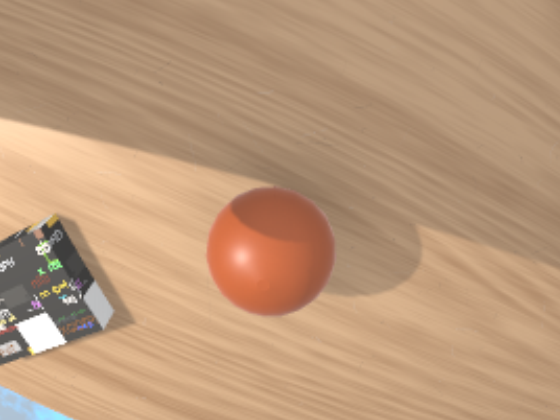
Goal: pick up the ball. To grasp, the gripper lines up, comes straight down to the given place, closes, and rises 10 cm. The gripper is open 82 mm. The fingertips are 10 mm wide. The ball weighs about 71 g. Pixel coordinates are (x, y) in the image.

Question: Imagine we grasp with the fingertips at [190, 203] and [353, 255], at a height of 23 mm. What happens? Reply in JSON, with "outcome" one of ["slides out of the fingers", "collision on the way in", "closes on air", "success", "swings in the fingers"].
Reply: {"outcome": "success"}
